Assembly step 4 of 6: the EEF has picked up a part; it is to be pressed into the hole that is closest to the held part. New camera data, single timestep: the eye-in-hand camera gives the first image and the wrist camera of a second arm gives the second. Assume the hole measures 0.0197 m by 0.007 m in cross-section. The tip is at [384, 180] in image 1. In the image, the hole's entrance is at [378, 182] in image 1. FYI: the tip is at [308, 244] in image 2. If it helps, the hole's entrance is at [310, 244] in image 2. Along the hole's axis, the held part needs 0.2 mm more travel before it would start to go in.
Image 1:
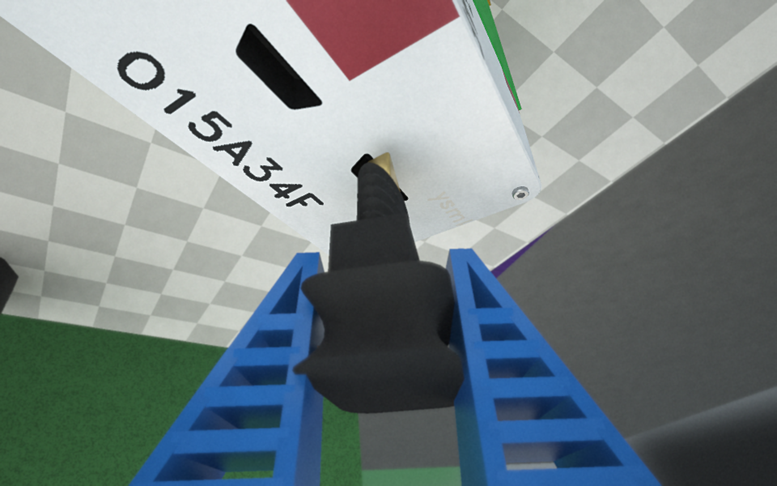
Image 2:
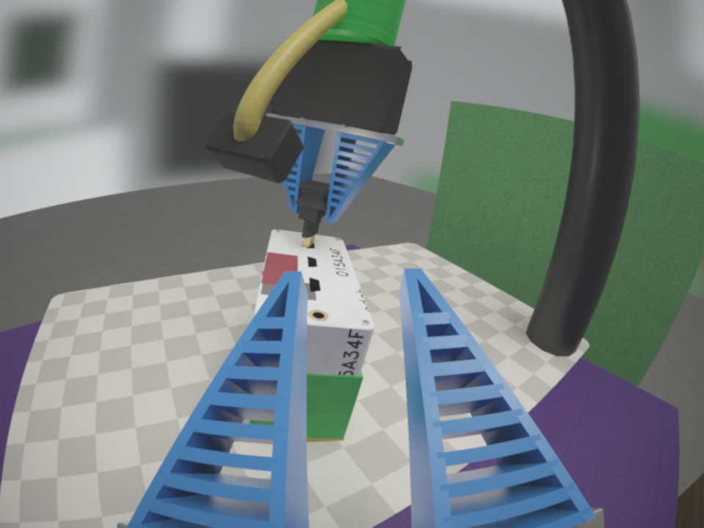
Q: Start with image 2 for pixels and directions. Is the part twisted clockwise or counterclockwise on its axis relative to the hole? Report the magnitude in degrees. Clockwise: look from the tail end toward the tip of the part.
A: clockwise, 20°
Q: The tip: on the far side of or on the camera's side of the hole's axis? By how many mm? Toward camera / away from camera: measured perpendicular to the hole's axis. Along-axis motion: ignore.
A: camera's side, 0.3 mm
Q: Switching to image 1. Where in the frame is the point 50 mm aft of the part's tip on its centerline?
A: [390, 384]
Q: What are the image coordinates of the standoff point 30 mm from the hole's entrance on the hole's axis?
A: [379, 288]
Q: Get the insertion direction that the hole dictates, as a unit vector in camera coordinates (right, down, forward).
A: [-0.03, -0.82, 0.57]
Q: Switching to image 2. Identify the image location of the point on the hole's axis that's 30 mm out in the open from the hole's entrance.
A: [316, 210]
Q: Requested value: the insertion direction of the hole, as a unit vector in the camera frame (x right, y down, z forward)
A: [-0.21, 0.90, 0.38]
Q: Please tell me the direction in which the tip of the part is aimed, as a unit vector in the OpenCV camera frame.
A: [-0.21, 0.90, 0.37]
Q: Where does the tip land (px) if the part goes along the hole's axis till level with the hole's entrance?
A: [308, 244]
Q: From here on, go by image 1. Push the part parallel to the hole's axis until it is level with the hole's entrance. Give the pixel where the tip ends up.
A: [384, 179]
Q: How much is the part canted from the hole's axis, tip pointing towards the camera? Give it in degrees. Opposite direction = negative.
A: 0
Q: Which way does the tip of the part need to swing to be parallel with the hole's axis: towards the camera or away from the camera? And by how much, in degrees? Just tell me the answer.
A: 0°
